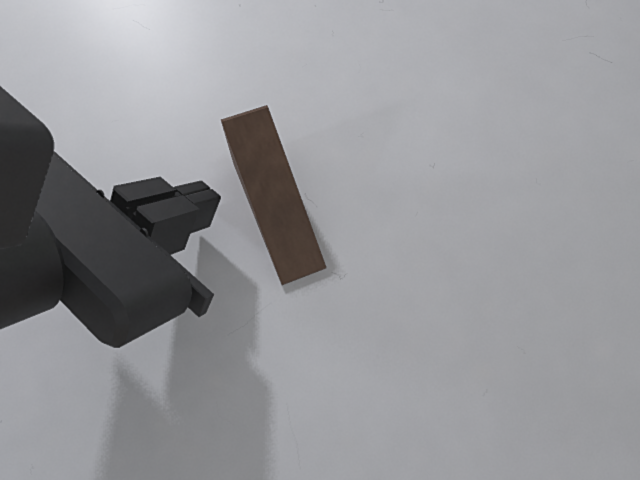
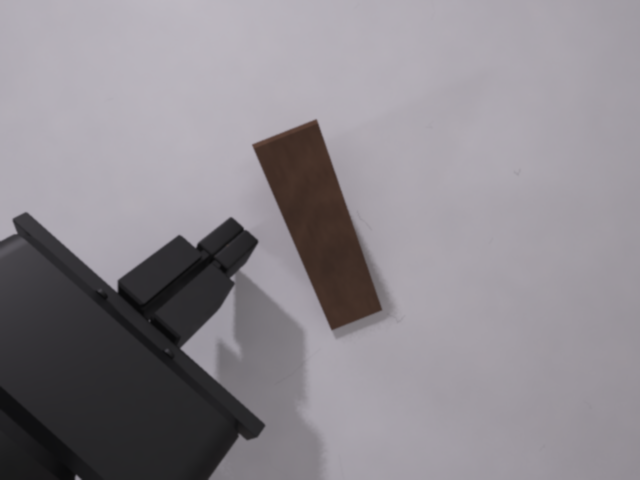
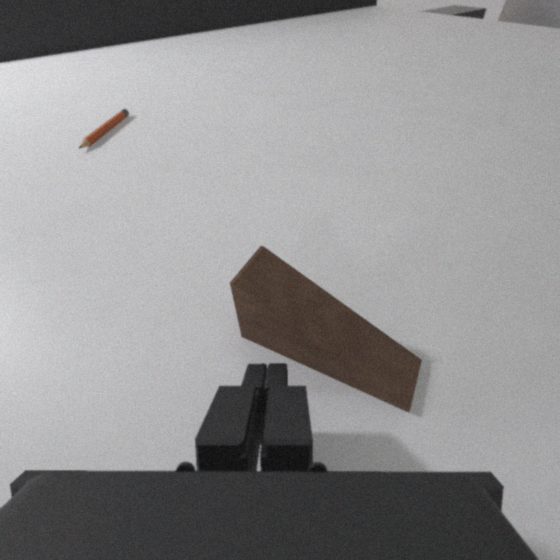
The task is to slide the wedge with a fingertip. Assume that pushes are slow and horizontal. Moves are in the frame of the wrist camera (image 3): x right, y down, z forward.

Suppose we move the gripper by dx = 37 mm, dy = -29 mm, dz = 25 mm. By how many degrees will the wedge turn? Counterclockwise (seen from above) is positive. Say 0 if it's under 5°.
37
